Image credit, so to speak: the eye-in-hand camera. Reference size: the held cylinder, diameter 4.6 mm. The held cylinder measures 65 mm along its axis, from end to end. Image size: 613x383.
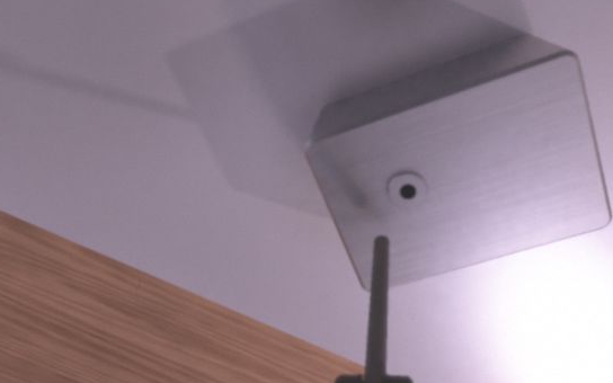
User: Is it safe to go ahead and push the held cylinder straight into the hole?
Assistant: Not yet. Tilt the held cylinder's tail end 6° closer to the camera, pivoting on its tip. Move the held cylinder 8 mm right and 13 mm closer to the camera. Then push it straight in.
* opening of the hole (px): [408, 191]
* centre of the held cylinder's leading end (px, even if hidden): [381, 240]
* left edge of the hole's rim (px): [399, 192]
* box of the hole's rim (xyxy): [399, 183, 416, 199]
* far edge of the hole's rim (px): [408, 199]
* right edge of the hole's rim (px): [416, 191]
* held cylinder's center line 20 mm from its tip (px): [379, 285]
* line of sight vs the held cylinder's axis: 34°
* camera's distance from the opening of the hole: 14.6 cm
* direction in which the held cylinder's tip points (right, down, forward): [0.08, -0.47, 0.88]
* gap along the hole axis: 6 mm
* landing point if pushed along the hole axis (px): [381, 231]
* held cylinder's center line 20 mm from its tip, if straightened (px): [381, 279]
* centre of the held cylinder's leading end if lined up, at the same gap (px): [408, 199]
